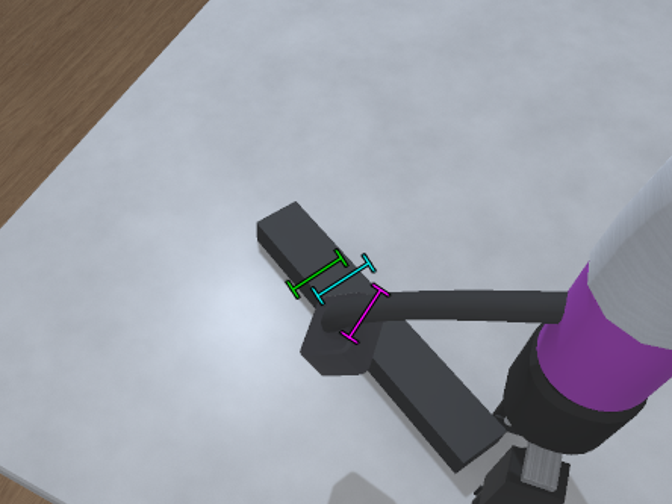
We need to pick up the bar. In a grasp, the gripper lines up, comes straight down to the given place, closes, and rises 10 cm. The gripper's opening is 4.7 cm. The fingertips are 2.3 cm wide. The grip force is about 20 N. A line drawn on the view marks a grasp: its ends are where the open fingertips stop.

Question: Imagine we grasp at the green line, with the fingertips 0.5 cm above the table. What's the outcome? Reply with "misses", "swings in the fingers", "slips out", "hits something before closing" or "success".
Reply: success
